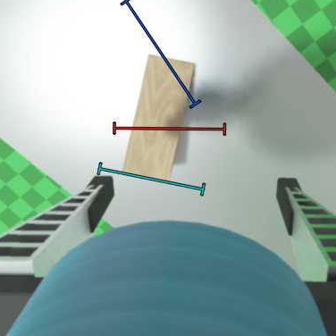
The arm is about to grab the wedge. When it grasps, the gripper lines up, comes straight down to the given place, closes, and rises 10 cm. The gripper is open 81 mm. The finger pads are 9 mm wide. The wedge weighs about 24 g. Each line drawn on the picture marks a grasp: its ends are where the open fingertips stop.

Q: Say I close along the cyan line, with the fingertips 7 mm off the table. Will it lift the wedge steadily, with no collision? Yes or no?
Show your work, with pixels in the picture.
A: Open fingertips: [99, 168] and [202, 189]
Way in: clear.
Between the pads: nothing. They close 7 mm to the side of it.
Answer: No
